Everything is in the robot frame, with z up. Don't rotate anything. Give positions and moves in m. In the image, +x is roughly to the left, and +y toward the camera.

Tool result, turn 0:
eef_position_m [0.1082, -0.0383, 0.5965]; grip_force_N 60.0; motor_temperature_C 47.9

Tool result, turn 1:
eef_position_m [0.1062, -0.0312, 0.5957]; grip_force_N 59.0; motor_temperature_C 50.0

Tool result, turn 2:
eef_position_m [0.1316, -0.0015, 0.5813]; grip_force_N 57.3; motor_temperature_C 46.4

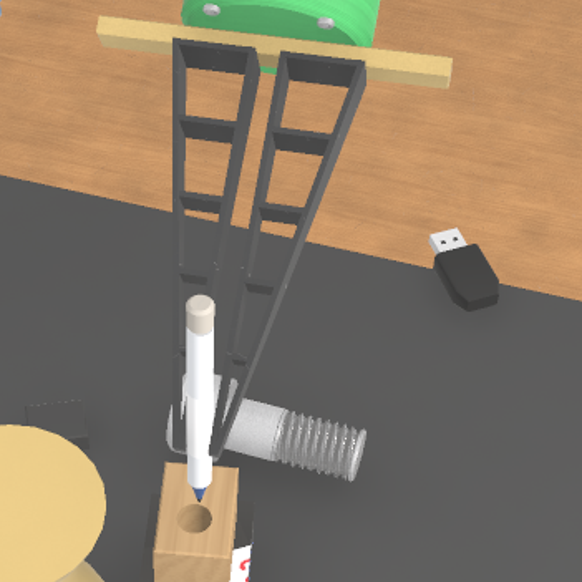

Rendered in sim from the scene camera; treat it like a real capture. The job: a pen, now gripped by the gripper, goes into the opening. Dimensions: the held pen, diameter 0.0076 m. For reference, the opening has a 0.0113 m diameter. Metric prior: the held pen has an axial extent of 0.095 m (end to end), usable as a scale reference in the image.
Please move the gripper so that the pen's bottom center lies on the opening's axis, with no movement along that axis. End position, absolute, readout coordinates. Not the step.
[0.1331, -0.0010, 0.5813]
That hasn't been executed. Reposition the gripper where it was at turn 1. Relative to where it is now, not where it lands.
[-0.0254, -0.0297, 0.0144]
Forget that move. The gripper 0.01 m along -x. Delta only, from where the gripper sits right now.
[-0.0100, 0.0000, 0.0000]
